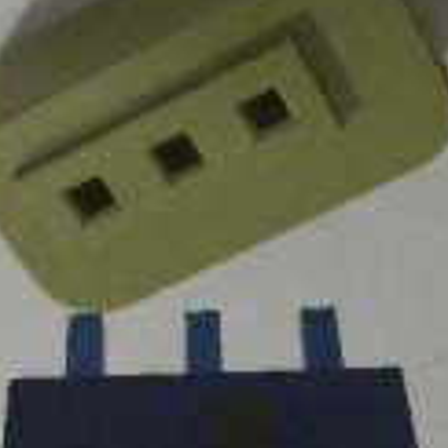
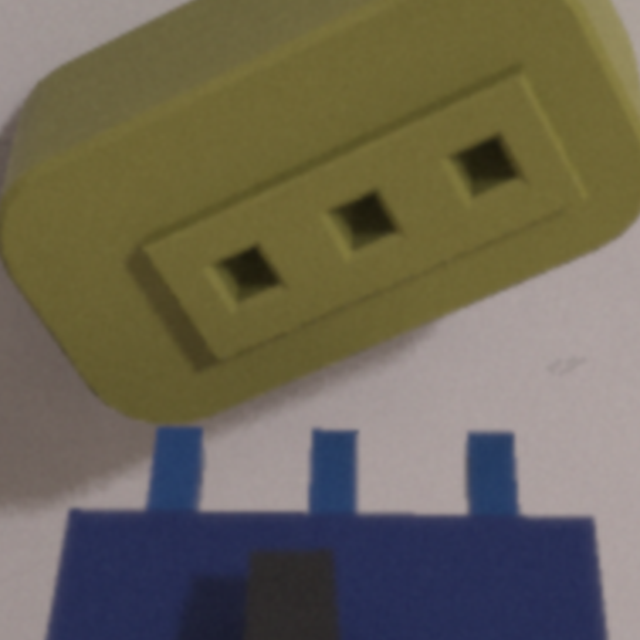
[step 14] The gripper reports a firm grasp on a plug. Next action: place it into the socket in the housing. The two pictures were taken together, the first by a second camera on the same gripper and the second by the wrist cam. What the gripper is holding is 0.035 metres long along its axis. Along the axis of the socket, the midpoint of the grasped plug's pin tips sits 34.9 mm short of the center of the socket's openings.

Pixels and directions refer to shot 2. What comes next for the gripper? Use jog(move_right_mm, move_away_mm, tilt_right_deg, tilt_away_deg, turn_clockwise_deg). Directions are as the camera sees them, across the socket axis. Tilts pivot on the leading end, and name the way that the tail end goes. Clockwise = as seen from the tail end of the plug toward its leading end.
jog(2.1, 0.8, 0, 1, -28)
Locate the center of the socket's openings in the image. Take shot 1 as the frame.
[178, 157]
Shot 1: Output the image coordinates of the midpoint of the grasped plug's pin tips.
[202, 324]
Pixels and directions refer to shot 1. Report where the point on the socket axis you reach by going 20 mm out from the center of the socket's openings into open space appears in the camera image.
[180, 244]
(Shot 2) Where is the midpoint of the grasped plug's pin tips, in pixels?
[334, 448]
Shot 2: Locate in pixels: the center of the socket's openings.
[362, 226]
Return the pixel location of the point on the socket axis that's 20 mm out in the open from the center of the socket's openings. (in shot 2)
[362, 350]
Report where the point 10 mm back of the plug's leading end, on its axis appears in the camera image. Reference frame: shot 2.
[332, 525]
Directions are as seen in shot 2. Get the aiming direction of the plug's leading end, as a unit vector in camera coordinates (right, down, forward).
[0.04, -0.60, 0.80]
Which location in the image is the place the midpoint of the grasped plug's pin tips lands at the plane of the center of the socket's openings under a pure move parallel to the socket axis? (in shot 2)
[339, 218]
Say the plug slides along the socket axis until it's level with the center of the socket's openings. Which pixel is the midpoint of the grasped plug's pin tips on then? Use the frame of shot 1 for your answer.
[196, 162]
